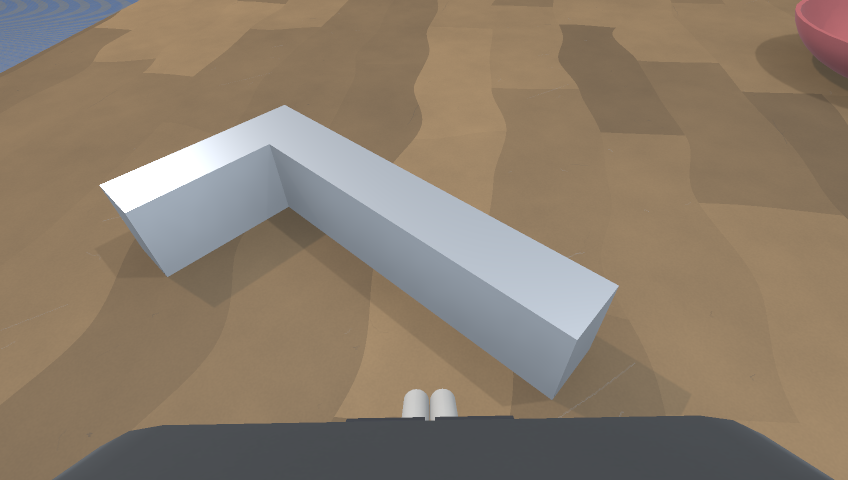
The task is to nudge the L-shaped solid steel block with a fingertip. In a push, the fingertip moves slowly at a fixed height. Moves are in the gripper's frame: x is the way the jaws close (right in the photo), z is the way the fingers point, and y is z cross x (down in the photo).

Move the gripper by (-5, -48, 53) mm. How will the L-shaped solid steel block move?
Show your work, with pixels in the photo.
The push goes from (429, 416) to (413, 241).
In the photo, it goes mostly up.
The center of mass is at (339, 215). Projected to the push's height, it's at (342, 229).
The push's line passes right of the center of mass.
Pushing up, right of the center of mass, turns it counterclockwise.
Answer: It slides, and turns counterclockwise by about 15° (seen from above).

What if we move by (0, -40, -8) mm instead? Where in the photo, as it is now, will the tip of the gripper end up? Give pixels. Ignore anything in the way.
(427, 281)

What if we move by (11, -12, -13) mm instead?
(473, 390)

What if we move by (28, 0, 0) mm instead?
(527, 415)

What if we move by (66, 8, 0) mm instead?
(663, 440)
